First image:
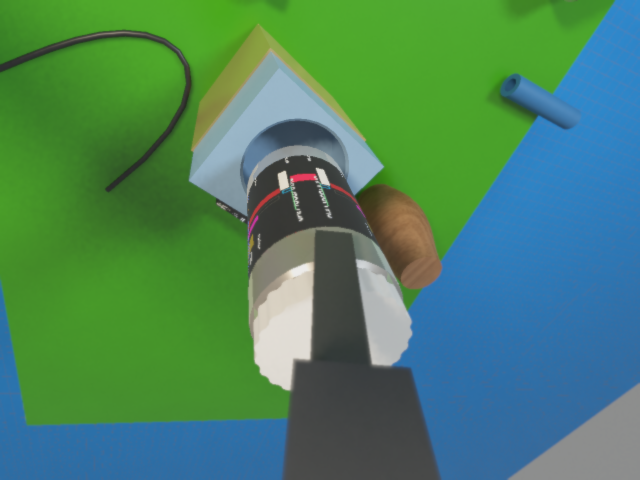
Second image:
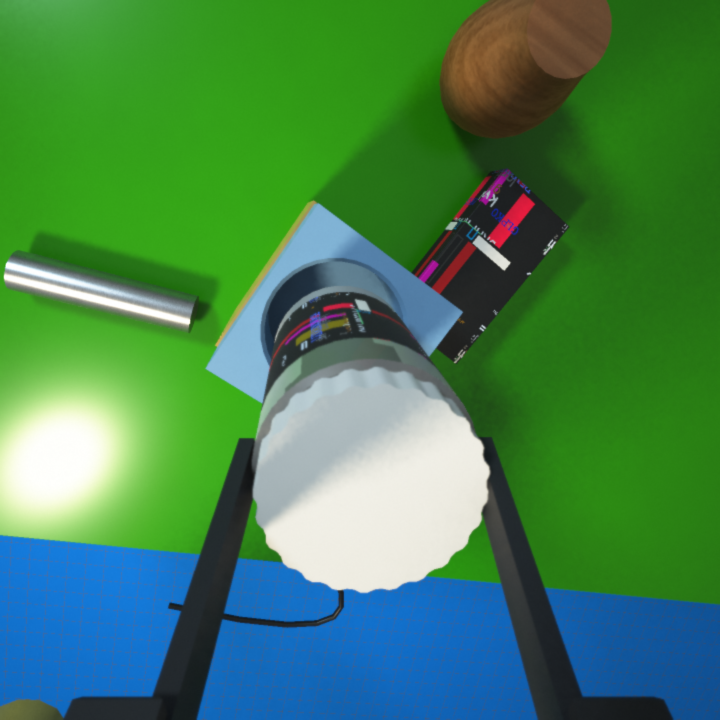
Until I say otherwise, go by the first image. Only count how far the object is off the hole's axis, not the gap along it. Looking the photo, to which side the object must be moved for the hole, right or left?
Right

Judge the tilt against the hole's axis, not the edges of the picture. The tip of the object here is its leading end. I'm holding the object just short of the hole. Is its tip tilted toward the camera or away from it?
Away from the camera.

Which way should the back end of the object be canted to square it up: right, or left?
It should be canted right.

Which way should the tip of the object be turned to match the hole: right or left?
Left
